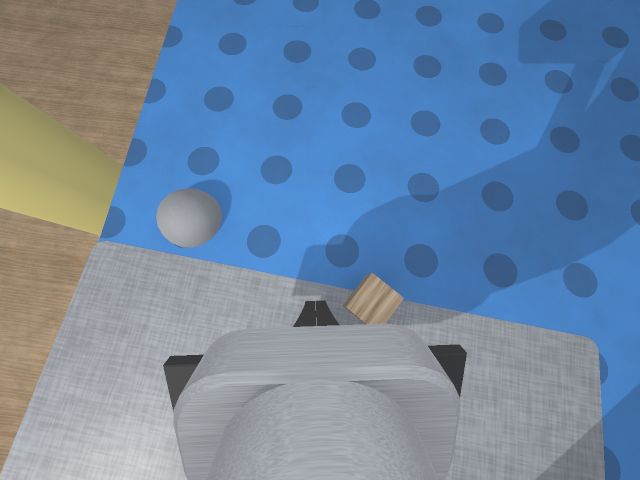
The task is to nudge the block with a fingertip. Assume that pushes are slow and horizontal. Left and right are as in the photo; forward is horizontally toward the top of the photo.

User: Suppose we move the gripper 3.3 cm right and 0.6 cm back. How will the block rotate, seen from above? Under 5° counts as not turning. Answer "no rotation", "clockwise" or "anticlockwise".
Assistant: anticlockwise
